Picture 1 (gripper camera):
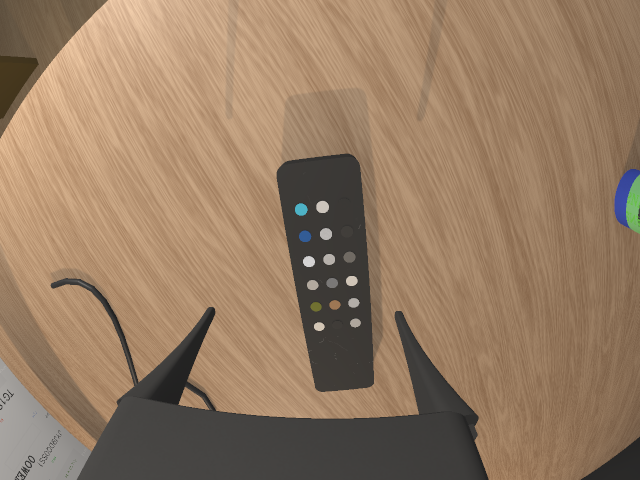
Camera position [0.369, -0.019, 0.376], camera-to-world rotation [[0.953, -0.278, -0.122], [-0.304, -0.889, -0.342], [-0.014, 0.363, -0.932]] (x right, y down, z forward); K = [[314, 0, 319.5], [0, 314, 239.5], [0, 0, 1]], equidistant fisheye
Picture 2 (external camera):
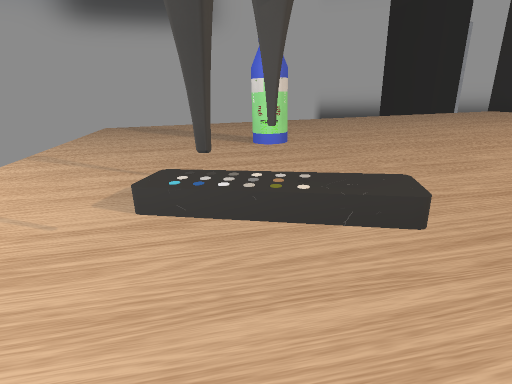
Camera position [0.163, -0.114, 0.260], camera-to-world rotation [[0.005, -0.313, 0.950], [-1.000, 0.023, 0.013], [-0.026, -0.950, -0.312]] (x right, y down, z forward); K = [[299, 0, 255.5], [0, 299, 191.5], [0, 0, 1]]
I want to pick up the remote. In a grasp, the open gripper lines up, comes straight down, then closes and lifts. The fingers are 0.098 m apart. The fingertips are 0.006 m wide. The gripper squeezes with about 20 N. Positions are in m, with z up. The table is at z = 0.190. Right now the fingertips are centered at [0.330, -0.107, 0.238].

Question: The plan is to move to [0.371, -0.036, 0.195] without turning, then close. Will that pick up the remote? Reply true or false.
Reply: false
